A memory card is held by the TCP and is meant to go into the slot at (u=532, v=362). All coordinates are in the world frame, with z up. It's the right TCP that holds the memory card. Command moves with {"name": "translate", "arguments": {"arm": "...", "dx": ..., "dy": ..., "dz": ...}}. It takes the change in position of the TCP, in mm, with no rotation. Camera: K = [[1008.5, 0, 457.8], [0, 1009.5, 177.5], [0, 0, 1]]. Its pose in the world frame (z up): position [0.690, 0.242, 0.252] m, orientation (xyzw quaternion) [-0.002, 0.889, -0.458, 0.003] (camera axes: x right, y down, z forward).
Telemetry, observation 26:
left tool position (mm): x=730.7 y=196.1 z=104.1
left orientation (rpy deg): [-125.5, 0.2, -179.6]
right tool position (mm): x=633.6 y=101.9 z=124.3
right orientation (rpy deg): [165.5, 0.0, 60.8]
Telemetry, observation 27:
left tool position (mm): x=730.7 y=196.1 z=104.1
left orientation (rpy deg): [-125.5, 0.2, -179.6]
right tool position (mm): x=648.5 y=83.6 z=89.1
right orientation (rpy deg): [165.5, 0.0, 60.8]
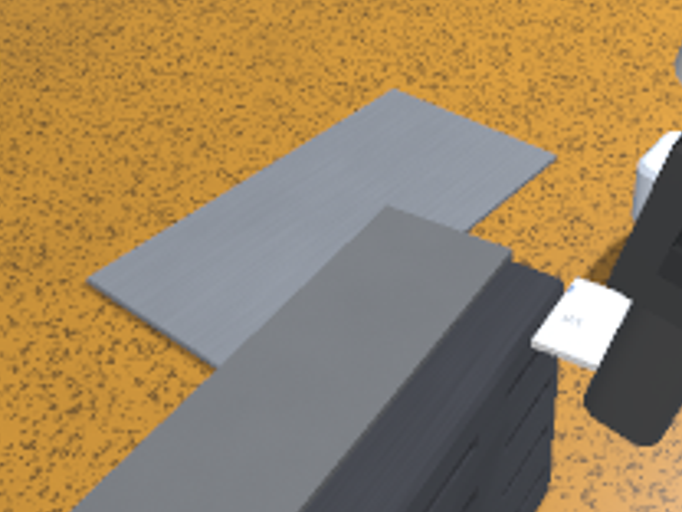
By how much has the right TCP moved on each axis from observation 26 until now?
x=14.9 y=-18.3 z=-35.2
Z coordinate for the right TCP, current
89.1
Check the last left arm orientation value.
[-125.5, 0.2, -179.6]
